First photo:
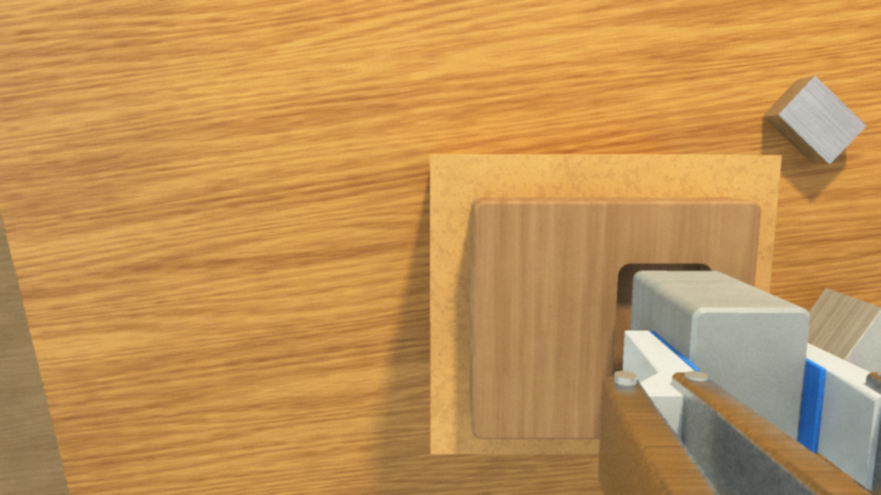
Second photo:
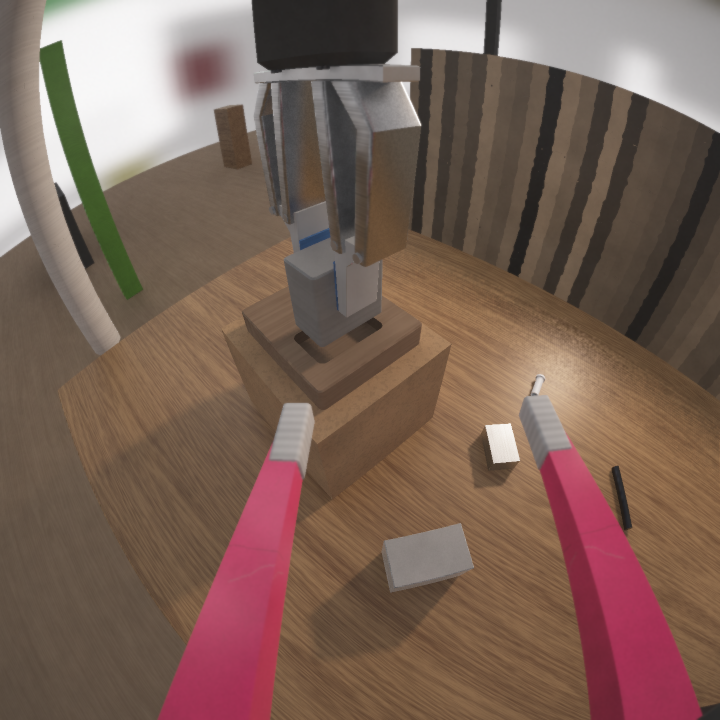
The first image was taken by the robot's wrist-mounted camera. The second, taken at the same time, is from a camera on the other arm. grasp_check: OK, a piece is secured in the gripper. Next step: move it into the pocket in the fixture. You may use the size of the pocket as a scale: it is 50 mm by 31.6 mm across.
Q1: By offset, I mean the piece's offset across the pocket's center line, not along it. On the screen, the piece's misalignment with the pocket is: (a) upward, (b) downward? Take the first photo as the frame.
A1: (a) upward
